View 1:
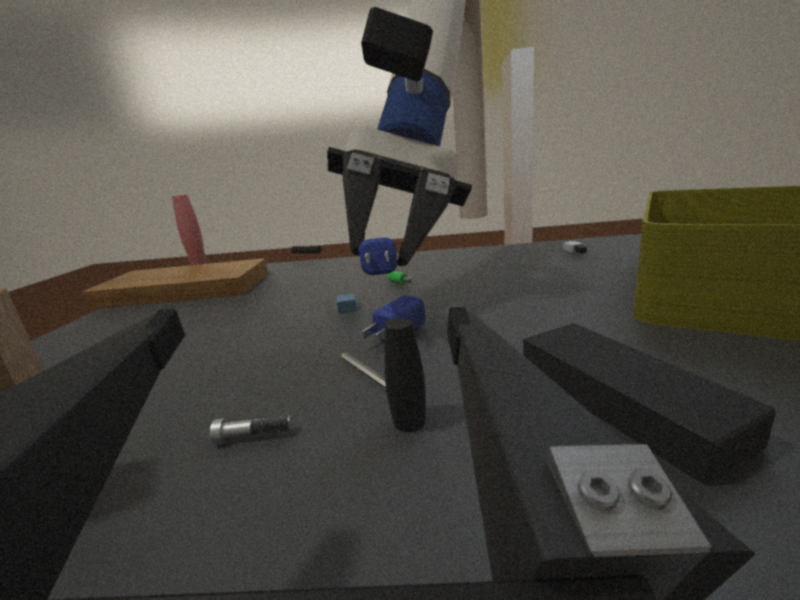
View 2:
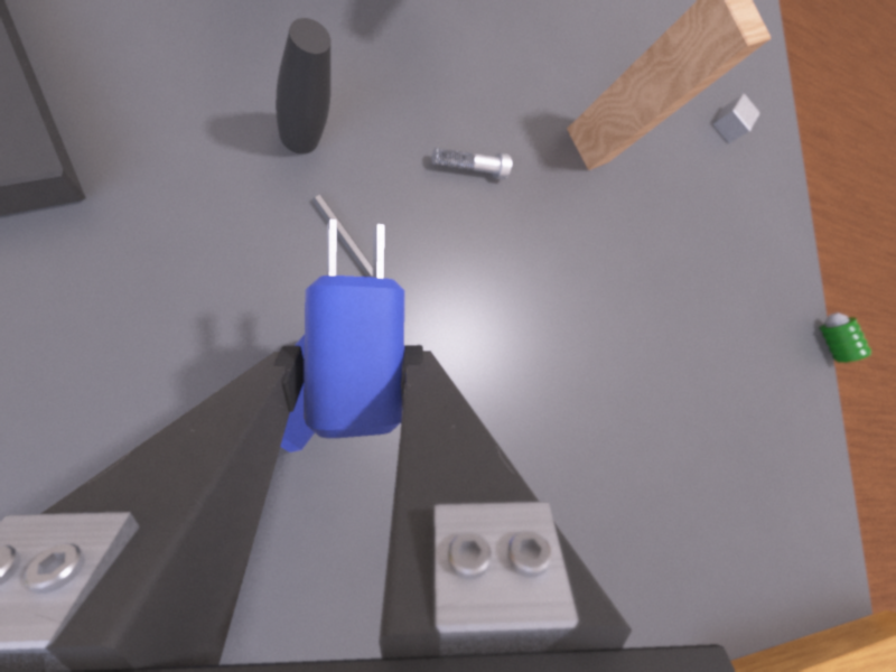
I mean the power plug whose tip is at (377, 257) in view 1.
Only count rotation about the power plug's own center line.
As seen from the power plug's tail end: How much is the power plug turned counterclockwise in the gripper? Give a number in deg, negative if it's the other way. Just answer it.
-20
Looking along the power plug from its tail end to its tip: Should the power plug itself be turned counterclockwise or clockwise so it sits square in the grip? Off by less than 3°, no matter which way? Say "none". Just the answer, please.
counterclockwise
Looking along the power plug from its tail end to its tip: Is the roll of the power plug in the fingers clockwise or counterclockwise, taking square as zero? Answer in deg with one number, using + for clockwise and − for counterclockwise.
20
